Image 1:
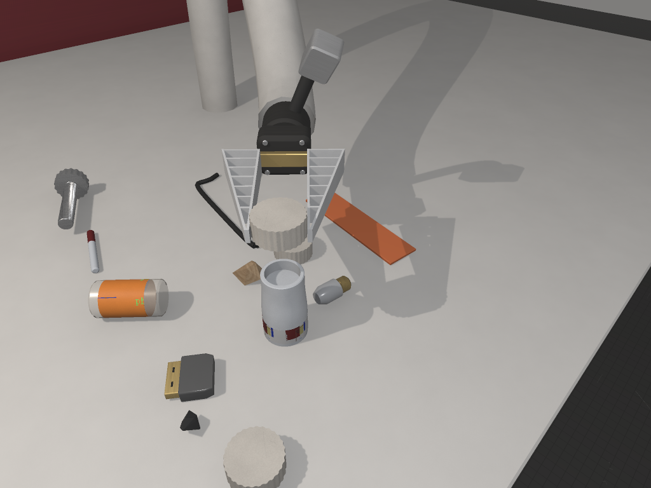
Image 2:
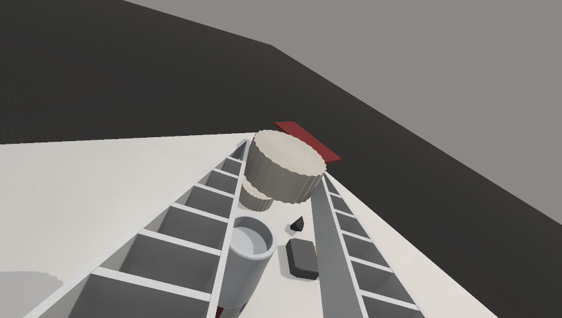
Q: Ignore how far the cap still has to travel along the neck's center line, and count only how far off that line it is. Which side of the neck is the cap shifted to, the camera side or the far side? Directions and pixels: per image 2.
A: The far side, 3 mm.
